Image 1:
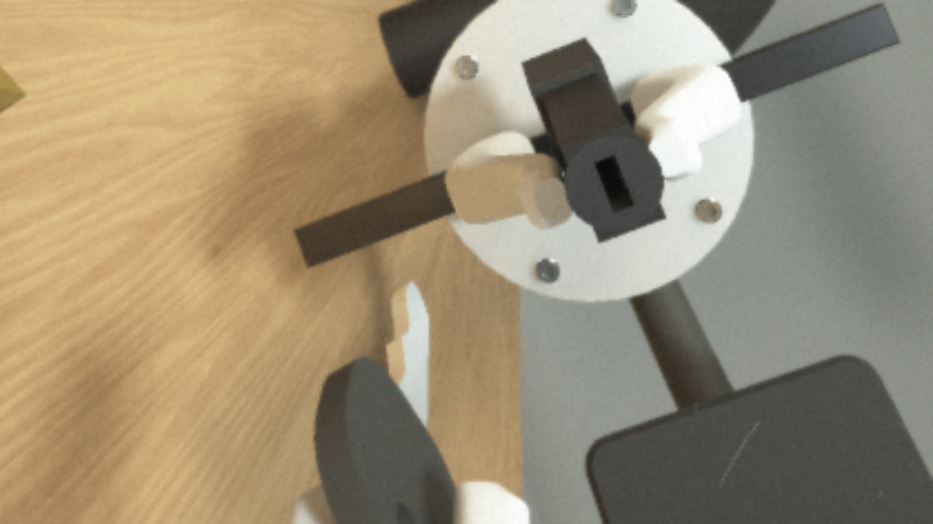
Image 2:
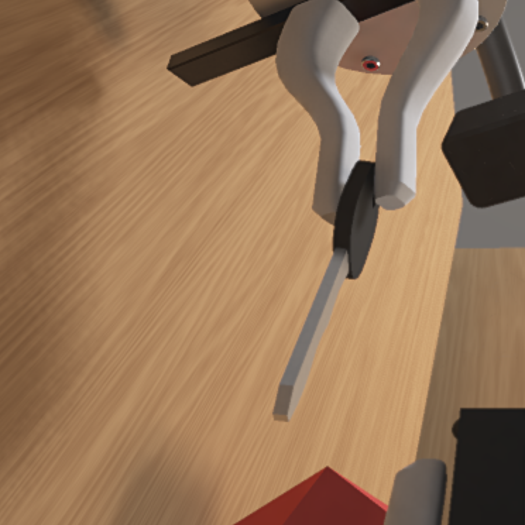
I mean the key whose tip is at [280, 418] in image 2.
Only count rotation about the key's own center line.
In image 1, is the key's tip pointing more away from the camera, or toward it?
Away
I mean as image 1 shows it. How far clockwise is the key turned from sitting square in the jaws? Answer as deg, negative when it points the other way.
-30.4
